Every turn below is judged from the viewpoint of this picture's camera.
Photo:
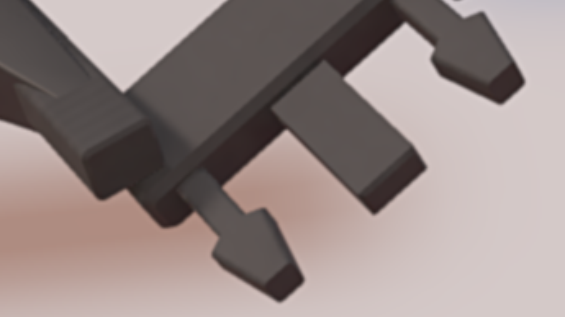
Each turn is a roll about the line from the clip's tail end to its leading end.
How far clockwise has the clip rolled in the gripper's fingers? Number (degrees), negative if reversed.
-17
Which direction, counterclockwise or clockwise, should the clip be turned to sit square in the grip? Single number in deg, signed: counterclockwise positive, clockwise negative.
-17
